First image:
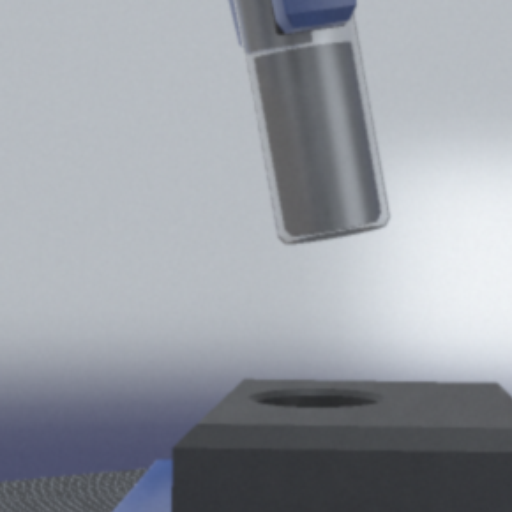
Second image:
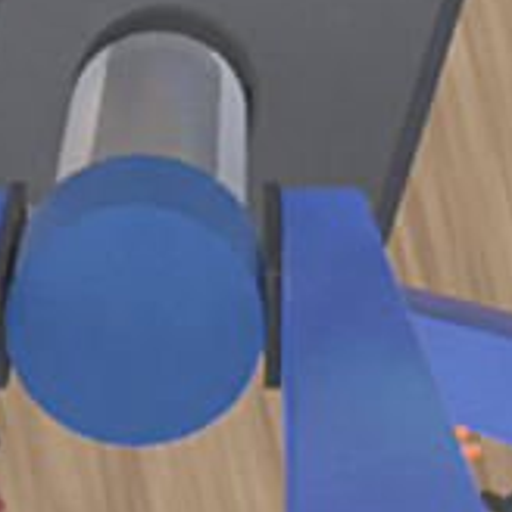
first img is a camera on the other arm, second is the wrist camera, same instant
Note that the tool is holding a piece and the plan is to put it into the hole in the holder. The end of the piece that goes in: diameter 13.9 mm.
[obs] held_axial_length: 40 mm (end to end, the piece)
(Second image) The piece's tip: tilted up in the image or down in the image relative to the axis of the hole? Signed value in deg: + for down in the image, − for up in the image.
-11

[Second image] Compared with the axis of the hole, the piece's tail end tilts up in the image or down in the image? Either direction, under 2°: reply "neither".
down

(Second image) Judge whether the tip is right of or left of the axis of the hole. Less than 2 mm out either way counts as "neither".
neither

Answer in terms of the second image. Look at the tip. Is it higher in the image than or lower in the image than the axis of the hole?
higher

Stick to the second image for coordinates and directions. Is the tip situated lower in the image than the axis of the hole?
no
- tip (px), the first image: [335, 234]
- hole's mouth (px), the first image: [317, 397]
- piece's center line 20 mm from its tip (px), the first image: [306, 71]
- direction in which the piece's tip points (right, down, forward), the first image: [0.17, 0.98, 0.06]
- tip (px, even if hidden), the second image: [158, 110]
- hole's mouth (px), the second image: [166, 97]
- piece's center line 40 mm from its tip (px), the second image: [134, 324]
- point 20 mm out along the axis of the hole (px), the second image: [159, 135]
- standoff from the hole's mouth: 19.6 mm
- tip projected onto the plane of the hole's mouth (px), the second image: [165, 76]
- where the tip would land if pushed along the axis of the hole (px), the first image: [333, 397]
